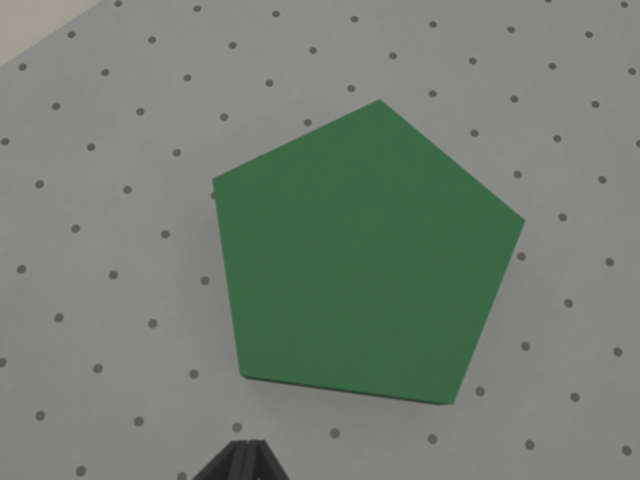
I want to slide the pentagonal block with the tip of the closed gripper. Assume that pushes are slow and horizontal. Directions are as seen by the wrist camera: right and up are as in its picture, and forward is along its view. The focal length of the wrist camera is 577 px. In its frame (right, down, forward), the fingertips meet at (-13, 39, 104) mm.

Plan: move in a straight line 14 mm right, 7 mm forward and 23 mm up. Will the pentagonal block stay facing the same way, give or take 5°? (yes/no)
yes

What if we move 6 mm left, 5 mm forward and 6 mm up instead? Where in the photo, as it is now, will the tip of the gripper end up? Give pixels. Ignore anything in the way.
(220, 412)
